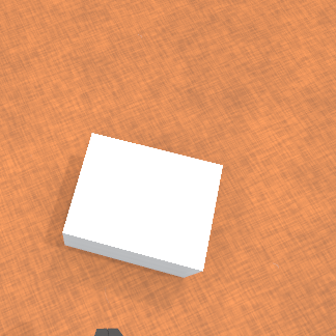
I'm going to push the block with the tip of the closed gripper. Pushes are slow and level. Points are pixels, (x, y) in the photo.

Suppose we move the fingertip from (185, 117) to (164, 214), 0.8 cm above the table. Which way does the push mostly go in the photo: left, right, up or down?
down

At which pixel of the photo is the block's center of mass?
(139, 207)

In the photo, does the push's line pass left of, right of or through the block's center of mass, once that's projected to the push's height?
Right of it

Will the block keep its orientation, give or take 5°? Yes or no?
No
